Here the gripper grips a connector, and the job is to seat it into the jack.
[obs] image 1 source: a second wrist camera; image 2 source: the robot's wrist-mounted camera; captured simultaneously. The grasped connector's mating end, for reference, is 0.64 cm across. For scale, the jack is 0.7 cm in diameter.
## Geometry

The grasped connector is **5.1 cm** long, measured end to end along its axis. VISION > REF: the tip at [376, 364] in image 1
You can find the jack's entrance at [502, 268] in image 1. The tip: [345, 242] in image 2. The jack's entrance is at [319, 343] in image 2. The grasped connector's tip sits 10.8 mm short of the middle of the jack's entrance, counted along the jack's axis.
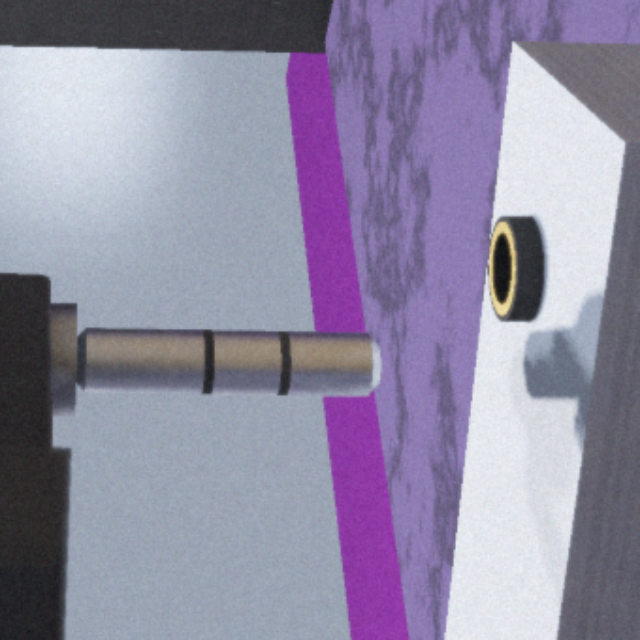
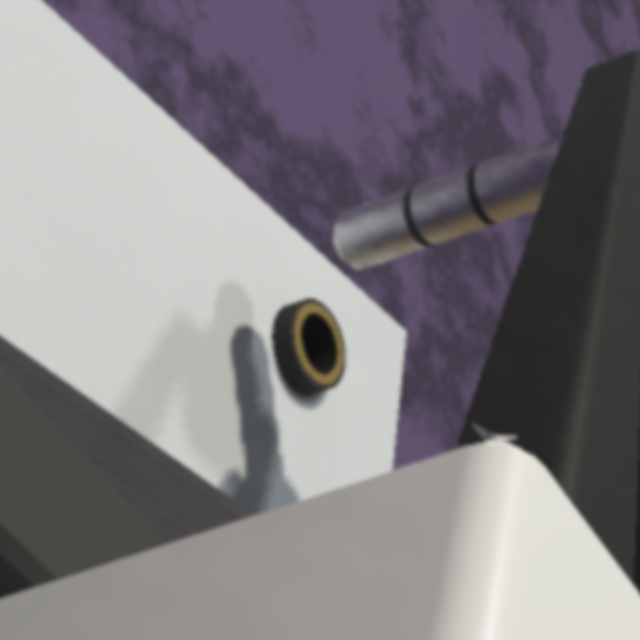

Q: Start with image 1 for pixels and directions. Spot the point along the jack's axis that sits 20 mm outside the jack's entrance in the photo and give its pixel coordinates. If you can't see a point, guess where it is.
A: [295, 264]

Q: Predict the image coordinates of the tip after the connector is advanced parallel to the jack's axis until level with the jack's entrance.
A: [484, 366]

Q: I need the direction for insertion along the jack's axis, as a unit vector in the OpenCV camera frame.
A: [1.00, 0.02, 0.03]

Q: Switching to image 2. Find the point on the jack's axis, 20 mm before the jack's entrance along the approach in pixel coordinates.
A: [476, 291]

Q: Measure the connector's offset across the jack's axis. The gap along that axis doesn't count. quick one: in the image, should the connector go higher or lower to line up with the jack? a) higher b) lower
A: b

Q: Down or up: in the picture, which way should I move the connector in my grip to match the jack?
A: down

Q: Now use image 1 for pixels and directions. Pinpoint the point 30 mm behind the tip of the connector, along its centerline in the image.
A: [75, 359]

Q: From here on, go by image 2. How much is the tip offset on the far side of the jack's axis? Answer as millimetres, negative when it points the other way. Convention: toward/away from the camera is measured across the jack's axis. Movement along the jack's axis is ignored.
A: -7

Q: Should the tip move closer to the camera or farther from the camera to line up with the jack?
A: farther

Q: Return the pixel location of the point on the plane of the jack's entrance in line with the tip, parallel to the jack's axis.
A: [259, 272]
